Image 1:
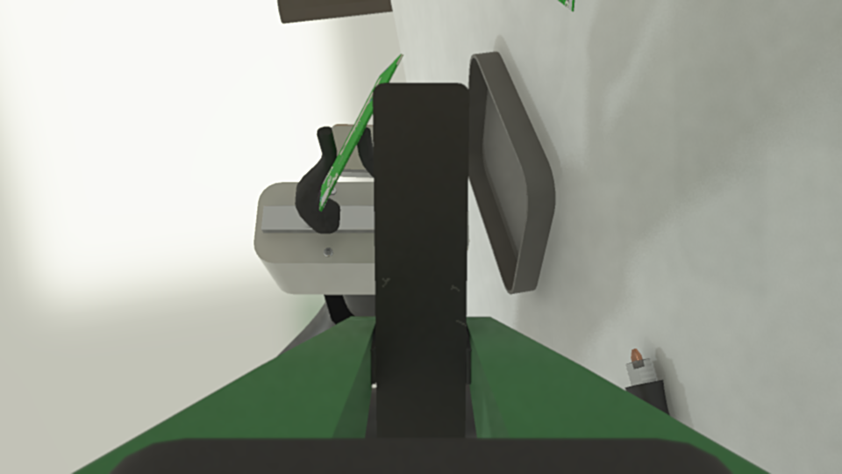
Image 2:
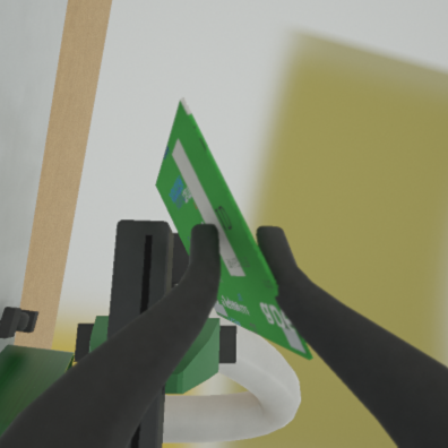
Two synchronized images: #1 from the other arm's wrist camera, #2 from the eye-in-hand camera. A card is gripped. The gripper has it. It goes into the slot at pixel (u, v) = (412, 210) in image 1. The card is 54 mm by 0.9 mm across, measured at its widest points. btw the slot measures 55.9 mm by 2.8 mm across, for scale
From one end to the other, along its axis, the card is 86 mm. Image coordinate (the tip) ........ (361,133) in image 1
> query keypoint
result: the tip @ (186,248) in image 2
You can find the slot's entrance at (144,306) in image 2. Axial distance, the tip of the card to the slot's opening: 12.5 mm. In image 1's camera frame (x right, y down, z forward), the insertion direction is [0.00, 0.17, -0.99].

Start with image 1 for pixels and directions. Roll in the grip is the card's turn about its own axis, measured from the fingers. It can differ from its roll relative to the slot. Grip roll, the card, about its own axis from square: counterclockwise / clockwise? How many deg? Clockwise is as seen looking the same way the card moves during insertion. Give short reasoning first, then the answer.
Across its tip, its midline runs from (322,206) to (400,58)
Square in the fingers, that would run from (362,216) to (359,46)
So it's rolled about 29° counterclockwise
=> Counterclockwise, 29 degrees
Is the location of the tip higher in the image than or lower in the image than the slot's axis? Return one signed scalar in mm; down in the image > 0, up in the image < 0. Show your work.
Tip at (361,133), slot at (412,210)
Gap along the axis ≈ 12.5 mm
Pushed straight in, it lands at (357,133)
Its miss has a component of 76.8 px up in the image
Scale that way ≈ 3.45 px/mm
Offset = 76.8 / 3.45 = 22.3 mm
=> -22.3
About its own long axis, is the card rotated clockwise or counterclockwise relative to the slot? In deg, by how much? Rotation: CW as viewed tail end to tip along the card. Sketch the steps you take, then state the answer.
Across its tip, its midline runs from (322,206) to (400,58)
Matched to the slot, that would run from (362,216) to (359,46)
So it's rolled about 29° counterclockwise
=> Counterclockwise, 29 degrees
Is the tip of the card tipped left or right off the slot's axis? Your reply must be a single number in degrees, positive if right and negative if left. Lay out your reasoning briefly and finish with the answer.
Tip at (361,133)
50 mm back along its center line: (354,132)
If it were straight, that would be at (372,131)
The difference has a component of 18.3 px left
At about 2.61 px/mm, that's 18.3 / 2.61 = 7.0 mm
Its tail end leans asin(7.0 / 50) = 8° that way, so its tip points right
=> 8
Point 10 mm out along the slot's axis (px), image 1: (412,206)
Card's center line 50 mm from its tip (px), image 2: (210,238)
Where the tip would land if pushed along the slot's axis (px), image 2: (187,250)
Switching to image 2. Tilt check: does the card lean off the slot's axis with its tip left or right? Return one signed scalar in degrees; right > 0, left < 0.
-8
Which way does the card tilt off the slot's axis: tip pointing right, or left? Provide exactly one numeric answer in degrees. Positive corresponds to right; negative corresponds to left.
-8
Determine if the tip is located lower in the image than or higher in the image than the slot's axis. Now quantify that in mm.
Higher, 21.9 mm
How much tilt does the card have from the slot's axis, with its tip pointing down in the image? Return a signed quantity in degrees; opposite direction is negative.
0
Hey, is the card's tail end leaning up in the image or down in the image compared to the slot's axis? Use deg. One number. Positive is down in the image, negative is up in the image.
0
